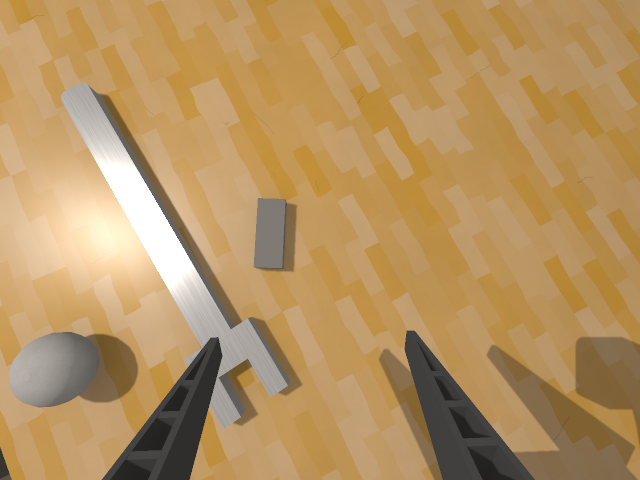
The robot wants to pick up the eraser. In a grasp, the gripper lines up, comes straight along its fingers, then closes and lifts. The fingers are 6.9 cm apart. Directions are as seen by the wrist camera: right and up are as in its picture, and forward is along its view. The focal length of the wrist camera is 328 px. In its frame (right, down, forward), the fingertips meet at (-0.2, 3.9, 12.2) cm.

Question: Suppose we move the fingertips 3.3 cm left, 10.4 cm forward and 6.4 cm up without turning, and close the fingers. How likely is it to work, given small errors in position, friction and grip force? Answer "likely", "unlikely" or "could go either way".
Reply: unlikely

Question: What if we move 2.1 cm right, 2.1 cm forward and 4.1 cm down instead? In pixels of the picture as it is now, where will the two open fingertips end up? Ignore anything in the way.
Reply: (283, 423) and (441, 417)

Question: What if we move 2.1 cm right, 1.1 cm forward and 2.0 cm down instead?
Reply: (280, 387) and (450, 381)
